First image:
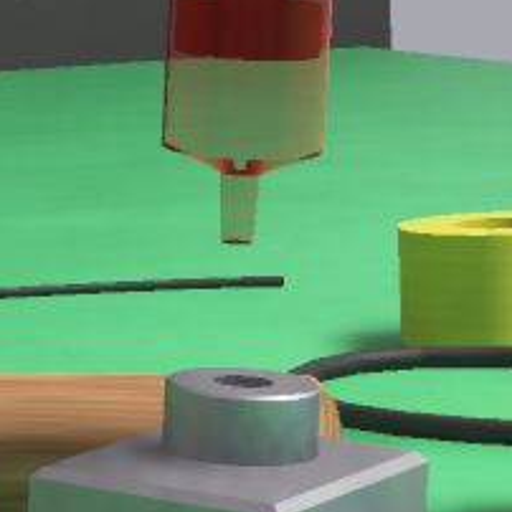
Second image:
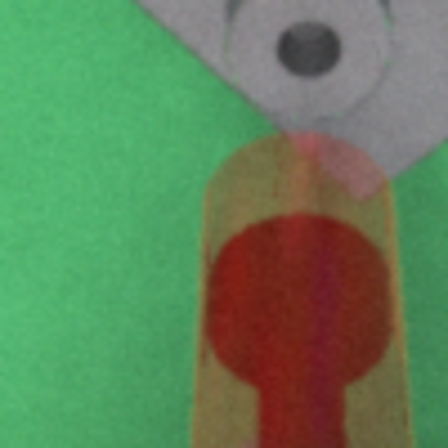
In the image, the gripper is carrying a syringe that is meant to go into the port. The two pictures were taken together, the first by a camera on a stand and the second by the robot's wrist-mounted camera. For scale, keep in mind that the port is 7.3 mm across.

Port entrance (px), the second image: [308, 49]
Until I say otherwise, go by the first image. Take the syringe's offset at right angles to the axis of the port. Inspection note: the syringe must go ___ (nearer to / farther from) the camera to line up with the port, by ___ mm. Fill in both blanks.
Nearer to, 0.9 mm
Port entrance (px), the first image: [243, 381]
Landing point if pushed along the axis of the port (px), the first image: [229, 379]
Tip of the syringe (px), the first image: [237, 242]
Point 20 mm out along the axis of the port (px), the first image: [252, 217]
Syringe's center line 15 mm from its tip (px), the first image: [243, 118]
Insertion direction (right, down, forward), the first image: [-0.04, 0.99, 0.14]
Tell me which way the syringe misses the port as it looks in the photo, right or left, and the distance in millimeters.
Left, 1.6 millimeters
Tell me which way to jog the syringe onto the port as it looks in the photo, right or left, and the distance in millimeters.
Right, 1.6 millimeters
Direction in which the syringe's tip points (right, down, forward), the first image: [-0.04, 0.99, 0.14]
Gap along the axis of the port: 16.8 mm
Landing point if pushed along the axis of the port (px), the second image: [295, 59]
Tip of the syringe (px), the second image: [297, 146]
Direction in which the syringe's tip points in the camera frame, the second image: [0.02, -0.72, 0.69]
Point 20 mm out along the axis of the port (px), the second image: [311, 155]
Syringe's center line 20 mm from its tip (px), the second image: [298, 266]
